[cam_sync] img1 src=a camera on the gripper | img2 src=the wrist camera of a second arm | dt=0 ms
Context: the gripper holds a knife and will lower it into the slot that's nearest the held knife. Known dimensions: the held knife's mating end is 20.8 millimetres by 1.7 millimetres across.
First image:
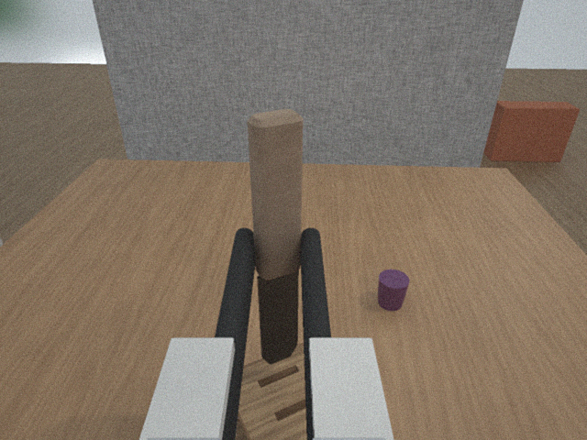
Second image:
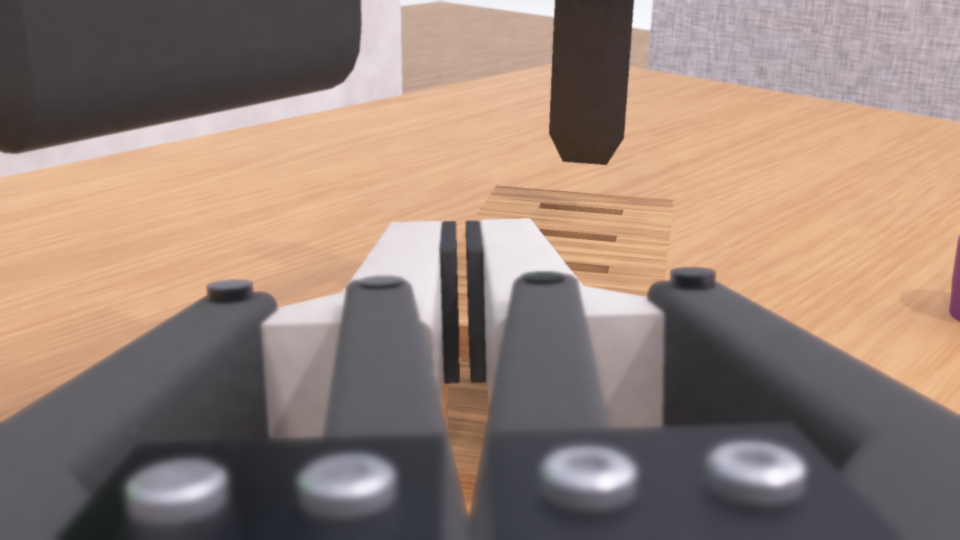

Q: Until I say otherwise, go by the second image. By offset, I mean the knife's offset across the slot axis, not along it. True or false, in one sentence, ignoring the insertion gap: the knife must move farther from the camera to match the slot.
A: True, it must move farther from the camera.
